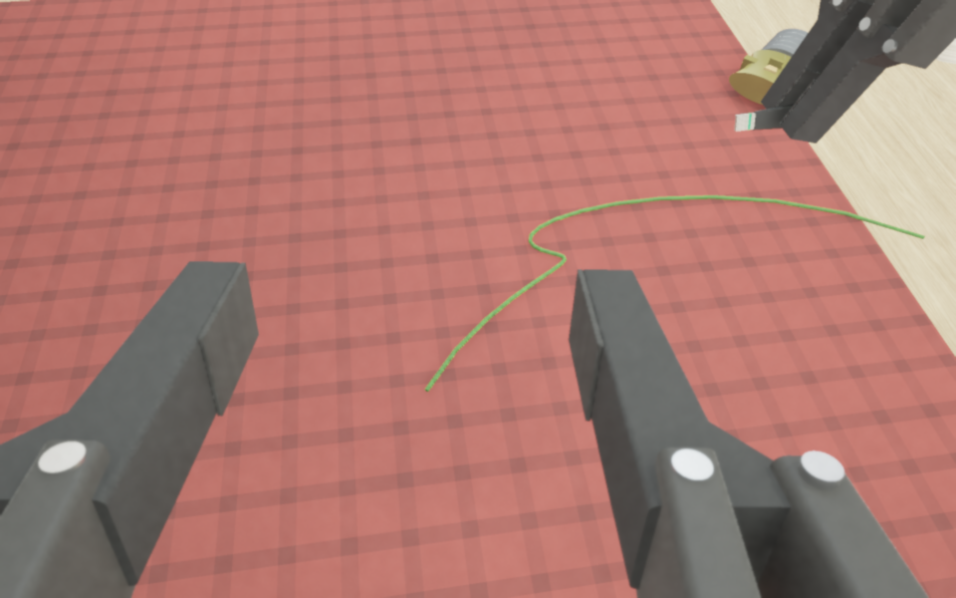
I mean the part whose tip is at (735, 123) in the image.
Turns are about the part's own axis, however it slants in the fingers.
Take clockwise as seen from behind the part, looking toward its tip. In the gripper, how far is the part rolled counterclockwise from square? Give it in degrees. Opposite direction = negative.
-26

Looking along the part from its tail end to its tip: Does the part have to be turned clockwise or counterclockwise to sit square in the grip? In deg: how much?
counterclockwise, 26°

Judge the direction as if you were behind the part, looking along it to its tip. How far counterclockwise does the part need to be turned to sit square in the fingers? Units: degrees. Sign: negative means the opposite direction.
26

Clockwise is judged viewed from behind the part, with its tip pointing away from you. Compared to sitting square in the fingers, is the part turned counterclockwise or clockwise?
clockwise
